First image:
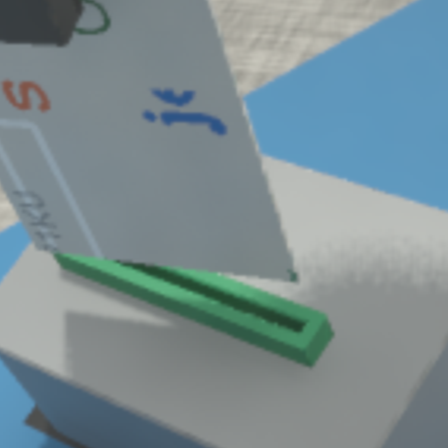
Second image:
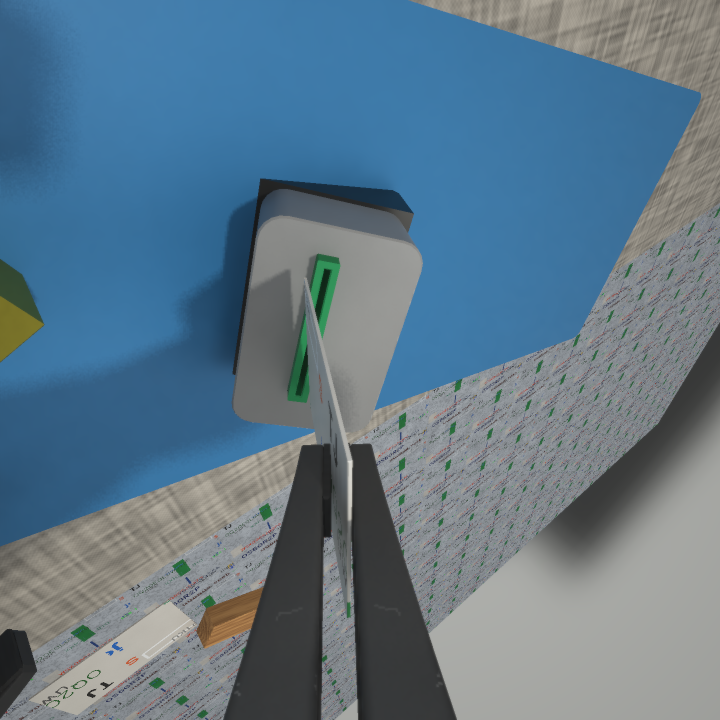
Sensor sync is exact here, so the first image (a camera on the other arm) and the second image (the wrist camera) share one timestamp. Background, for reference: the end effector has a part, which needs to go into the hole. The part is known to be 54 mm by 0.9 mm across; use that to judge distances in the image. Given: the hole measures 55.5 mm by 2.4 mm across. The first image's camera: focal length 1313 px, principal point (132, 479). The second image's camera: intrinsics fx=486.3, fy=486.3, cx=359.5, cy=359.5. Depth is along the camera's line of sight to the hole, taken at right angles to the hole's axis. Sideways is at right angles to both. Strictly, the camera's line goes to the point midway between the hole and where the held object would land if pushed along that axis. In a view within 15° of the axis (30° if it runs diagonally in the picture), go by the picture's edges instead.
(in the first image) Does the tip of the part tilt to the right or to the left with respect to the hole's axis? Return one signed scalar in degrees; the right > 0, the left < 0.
-3
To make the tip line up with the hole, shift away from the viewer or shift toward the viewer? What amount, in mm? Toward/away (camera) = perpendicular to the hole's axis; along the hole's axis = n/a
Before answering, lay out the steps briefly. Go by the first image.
The first image: tip at (162, 264), hole at (179, 279)
The second image: tip at (308, 346), hole at (311, 337)
Let g be the gap along the axis, d the offset away from the first image's camera, and s the offset to the right in the first image
s ≈ -1.3 mm
In the first image it looks 3.8 mm out along the axis: 0.65 g + 0.76 d = 3.8
In the second image it looks 3.0 mm out along the axis: 0.51 g - 0.57 d + 0.65 s = 3.0
Solving: g = 6.7 mm, d = -0.7 mm
Answer: 0.7 mm away
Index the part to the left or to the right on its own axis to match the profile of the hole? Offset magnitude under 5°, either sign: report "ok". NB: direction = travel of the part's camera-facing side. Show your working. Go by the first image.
Across its tip, its midline runs from (44, 249) to (293, 281)
Matched to the hole, that would run from (60, 226) to (277, 307)
So it's rolled about 14° to the right
Answer: Left
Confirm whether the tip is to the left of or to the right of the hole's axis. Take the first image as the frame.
Left
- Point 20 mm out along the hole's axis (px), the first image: (144, 214)
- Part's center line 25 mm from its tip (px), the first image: (120, 170)
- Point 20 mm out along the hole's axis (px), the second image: (314, 367)
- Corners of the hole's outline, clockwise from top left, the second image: (324, 269), (330, 270), (301, 396), (295, 395)
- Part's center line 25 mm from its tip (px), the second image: (316, 386)
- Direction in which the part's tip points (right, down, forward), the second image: [-0.19, -0.54, 0.82]
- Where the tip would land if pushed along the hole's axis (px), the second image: (307, 337)
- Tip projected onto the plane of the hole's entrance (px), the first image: (174, 285)
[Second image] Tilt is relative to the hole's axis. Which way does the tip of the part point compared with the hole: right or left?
Left
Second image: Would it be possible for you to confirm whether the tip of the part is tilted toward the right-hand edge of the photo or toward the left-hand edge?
It is tilted toward the left-hand edge.
